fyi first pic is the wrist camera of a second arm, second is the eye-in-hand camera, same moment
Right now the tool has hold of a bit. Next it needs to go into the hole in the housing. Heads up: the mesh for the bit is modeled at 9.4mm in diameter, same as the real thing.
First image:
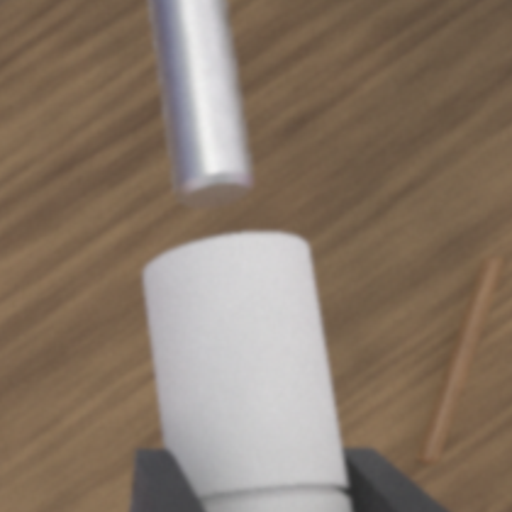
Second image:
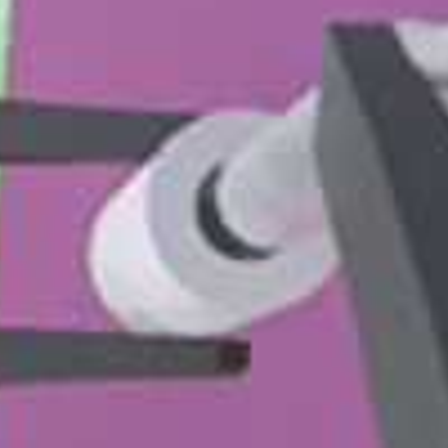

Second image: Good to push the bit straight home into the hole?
Yes. It's lined up and straight, so push it straight in.
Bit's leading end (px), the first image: [215, 195]
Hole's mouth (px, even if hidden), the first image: [224, 263]
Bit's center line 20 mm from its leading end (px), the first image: [193, 45]
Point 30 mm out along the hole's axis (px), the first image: [191, 35]
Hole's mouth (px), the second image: [246, 209]
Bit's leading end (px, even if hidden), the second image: [268, 197]
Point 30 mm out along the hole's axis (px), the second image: [326, 156]
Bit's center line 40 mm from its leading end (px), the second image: [393, 113]
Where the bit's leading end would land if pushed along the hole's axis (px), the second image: [248, 211]
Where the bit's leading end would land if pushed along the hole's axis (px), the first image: [224, 263]
